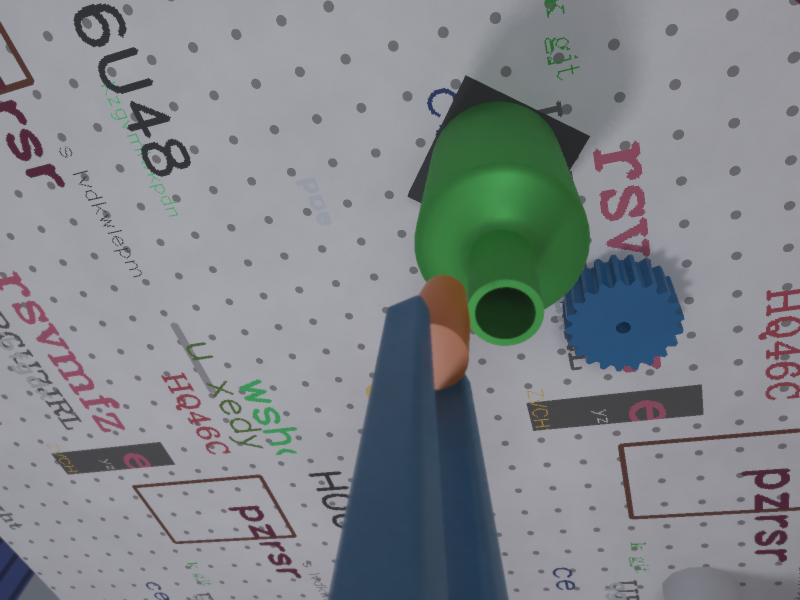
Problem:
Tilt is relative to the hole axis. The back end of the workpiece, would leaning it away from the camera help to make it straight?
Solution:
Yes
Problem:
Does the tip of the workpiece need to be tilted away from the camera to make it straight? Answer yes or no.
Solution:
no
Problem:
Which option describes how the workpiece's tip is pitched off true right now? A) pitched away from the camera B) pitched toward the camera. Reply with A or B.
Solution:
A
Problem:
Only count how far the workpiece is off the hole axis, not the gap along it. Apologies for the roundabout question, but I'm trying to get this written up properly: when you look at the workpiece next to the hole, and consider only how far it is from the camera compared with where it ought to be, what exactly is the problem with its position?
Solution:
It's too close to the camera
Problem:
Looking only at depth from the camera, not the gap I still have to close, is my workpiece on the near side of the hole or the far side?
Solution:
It's on the near side.
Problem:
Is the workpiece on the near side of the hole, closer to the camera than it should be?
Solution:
Yes
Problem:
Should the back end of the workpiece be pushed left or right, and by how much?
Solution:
Right, 2°
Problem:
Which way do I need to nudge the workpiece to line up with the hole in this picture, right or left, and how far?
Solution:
Right, 16.4 mm
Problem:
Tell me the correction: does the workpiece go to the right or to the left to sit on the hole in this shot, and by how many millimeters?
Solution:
To the right, 16.4 millimeters
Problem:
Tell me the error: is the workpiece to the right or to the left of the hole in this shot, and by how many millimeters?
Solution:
To the left, 16.4 millimeters
